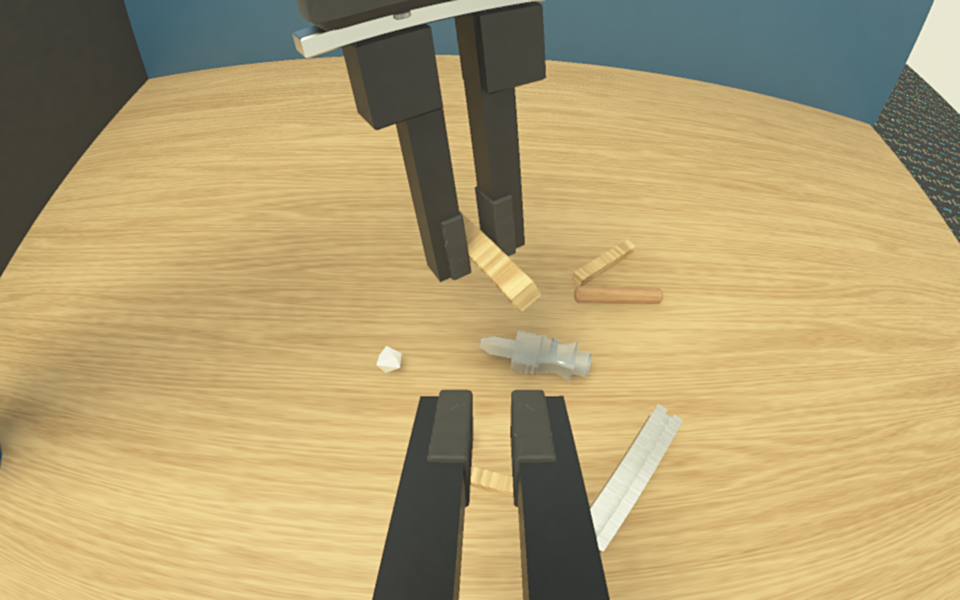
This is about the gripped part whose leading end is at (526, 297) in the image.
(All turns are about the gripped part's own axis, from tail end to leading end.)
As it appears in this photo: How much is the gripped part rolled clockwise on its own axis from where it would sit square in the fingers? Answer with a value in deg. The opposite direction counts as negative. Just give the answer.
-22

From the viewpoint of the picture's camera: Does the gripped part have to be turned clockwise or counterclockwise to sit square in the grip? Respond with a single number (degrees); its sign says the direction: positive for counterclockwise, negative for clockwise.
-22

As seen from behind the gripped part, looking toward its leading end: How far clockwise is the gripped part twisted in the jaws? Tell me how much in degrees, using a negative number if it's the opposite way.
22

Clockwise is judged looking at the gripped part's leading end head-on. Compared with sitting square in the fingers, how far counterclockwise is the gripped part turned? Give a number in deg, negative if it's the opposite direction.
22
